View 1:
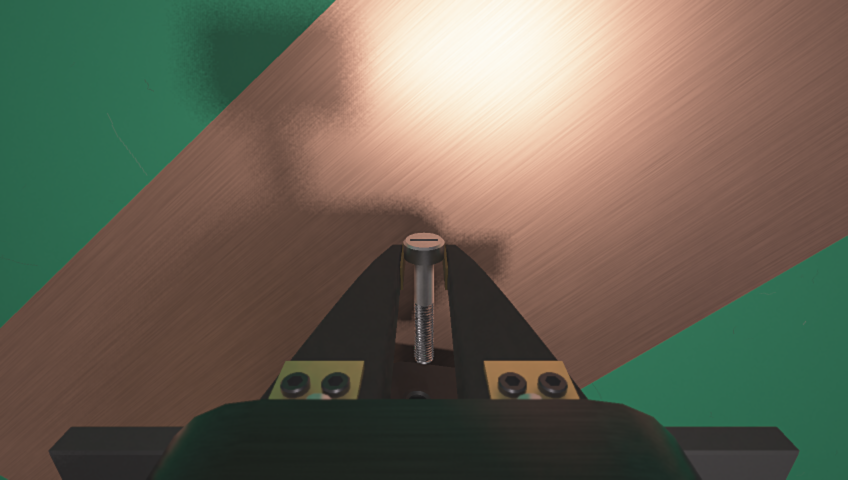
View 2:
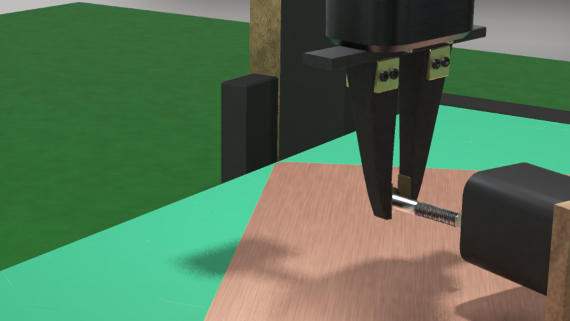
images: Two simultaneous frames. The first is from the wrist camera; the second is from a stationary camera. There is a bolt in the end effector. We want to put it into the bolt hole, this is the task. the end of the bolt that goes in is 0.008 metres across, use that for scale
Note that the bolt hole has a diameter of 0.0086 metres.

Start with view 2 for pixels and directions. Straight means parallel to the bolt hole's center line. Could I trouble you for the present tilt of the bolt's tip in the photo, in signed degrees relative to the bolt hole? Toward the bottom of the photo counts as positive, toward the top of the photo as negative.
-4°

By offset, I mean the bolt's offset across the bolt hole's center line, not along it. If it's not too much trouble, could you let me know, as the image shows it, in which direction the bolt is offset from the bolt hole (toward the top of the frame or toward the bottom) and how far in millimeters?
Toward the bottom of the frame, 8.7 mm

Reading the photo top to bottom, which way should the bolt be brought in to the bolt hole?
Toward the top

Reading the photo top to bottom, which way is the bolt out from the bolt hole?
Toward the bottom

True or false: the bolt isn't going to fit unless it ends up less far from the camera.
True

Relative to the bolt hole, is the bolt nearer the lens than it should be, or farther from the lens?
Farther

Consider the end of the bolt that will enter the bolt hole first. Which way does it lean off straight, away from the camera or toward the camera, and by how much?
Away from the camera, 9°
